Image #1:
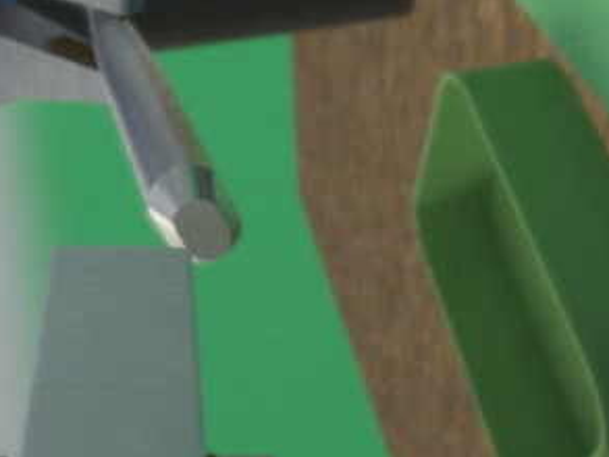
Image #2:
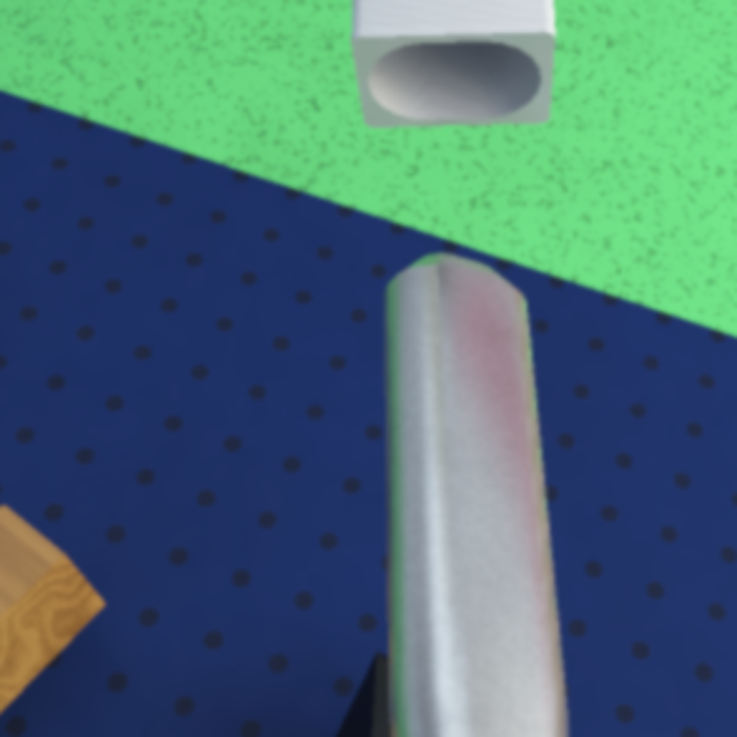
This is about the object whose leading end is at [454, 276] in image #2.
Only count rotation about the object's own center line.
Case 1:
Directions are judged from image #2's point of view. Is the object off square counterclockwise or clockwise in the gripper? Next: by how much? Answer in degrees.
Clockwise, 28 degrees
